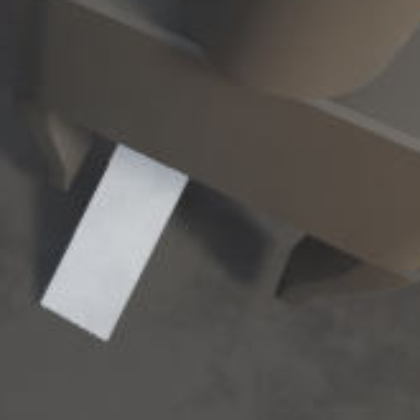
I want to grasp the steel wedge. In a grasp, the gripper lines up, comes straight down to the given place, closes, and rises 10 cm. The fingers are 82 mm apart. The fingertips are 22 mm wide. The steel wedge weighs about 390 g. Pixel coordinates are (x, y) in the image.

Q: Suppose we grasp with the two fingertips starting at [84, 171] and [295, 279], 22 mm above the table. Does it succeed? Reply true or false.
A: true
